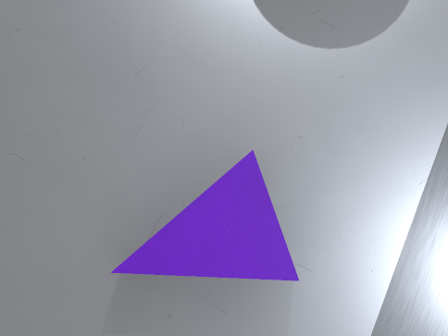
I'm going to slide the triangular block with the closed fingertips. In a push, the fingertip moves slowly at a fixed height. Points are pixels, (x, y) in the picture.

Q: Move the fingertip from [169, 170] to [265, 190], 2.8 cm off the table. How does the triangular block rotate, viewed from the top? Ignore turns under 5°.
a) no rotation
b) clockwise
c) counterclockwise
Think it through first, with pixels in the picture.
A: In the picture, it goes mostly right.
The center of mass is at [221, 233].
The push's line passes above the center of mass.
Pushing right, above the center of mass, turns it clockwise.
Answer: b
